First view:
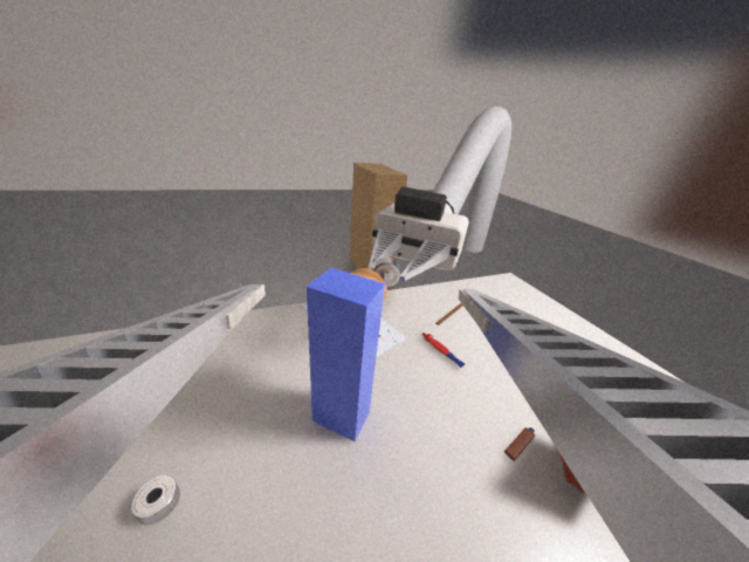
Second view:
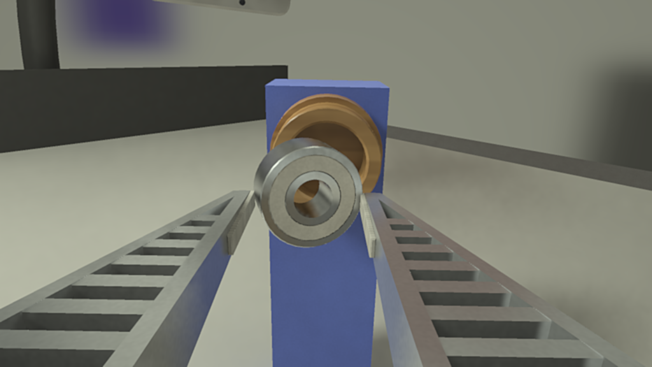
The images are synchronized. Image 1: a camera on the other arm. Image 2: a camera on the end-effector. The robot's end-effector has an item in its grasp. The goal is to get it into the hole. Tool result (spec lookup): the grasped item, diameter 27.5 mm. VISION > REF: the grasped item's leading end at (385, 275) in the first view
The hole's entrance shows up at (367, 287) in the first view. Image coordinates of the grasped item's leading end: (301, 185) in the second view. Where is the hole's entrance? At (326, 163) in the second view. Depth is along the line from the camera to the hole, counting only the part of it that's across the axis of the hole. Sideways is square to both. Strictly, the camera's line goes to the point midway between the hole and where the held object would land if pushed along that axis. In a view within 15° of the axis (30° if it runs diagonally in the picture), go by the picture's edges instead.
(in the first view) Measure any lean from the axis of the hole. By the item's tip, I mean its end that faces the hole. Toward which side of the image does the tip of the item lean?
Right
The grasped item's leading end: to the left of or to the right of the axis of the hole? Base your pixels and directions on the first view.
right
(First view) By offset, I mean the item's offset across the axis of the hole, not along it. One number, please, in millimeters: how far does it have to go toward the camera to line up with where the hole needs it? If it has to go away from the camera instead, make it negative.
-4.6 mm
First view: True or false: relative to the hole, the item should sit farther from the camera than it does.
True
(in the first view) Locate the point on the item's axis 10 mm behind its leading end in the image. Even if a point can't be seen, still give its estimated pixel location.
(386, 270)
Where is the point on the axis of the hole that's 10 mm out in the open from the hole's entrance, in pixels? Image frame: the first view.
(371, 282)
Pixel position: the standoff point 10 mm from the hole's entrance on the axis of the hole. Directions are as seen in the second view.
(326, 171)
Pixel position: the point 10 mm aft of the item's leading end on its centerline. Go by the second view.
(311, 196)
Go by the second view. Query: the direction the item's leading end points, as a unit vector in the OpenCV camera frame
[-0.30, -0.28, 0.91]
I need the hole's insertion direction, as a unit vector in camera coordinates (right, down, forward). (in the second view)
[0.00, -0.32, 0.95]
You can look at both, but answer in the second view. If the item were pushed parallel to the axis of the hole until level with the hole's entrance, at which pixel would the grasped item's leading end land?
(306, 159)
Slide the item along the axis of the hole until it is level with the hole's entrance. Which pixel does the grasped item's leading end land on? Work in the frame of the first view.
(374, 288)
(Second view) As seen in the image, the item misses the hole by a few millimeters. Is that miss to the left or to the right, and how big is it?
To the left, 7.0 mm
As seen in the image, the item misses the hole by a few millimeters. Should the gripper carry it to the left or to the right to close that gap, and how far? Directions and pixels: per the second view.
To the right, 7.0 mm
